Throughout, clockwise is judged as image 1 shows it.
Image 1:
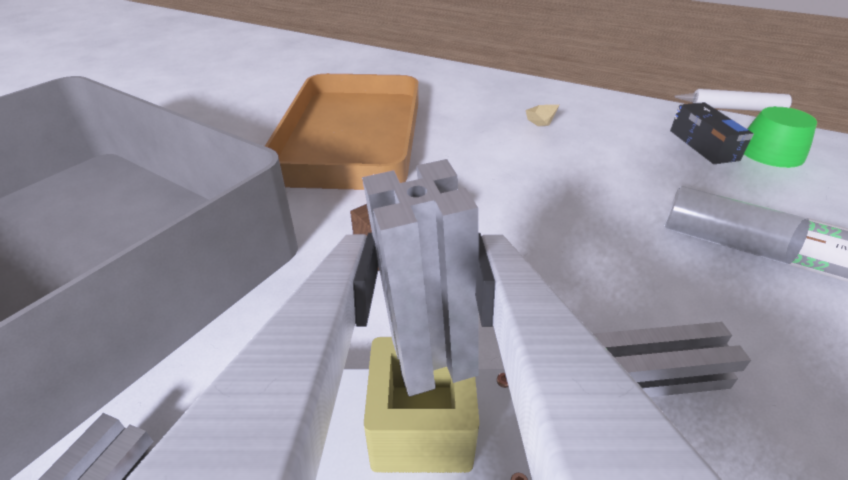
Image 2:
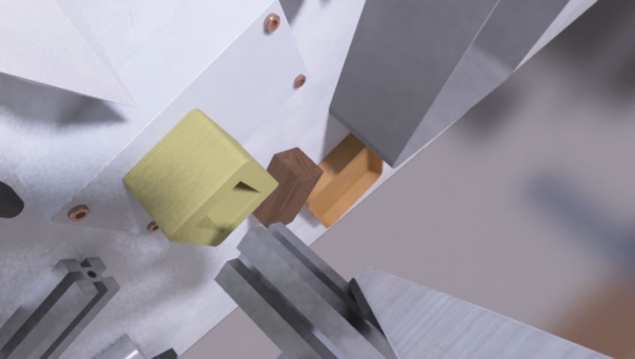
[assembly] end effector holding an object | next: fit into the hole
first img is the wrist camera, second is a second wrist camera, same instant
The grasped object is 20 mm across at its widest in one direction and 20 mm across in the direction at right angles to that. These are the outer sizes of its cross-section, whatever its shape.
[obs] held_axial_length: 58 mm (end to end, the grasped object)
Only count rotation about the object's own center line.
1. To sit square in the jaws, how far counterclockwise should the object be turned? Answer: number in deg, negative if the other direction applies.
-16
